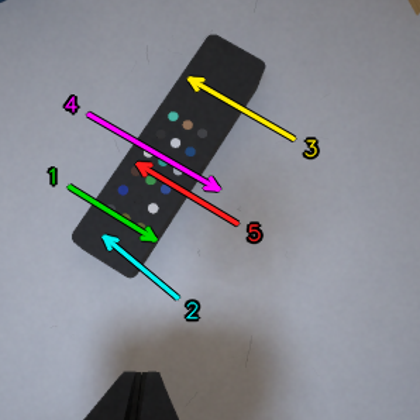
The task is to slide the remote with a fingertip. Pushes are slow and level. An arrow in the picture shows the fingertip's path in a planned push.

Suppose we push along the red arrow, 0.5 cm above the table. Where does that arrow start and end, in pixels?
From (236, 223) to (138, 164)

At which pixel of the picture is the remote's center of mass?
(172, 155)

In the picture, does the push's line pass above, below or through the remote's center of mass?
Below it

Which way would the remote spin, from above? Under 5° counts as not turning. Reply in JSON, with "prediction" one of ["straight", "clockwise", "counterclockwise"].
{"prediction": "clockwise"}
